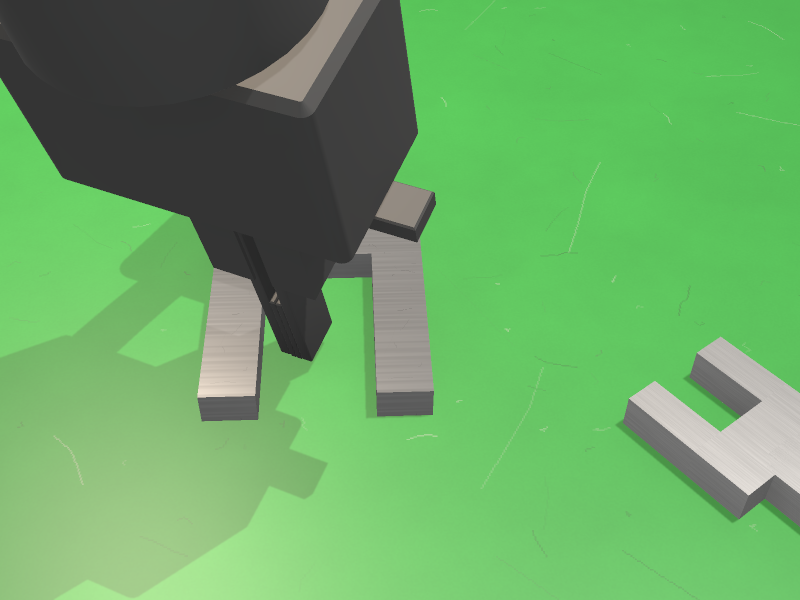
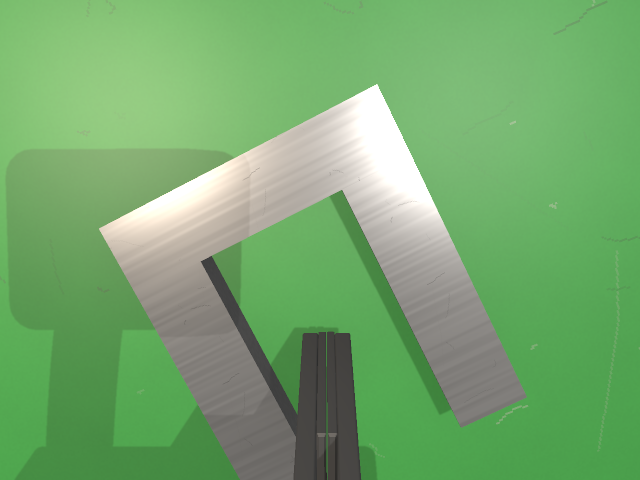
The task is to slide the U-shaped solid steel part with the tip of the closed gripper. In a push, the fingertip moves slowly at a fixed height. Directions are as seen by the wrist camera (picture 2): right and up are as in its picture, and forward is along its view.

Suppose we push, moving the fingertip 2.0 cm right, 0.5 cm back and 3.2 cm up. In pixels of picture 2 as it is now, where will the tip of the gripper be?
[407, 229]

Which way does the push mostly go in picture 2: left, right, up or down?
up

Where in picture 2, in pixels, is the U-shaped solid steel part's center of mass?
[306, 287]

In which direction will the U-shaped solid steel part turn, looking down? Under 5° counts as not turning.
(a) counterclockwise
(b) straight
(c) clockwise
a

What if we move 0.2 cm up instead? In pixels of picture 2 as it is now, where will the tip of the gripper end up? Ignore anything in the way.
[326, 351]

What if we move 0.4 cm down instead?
[326, 372]

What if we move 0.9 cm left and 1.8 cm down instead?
[292, 427]
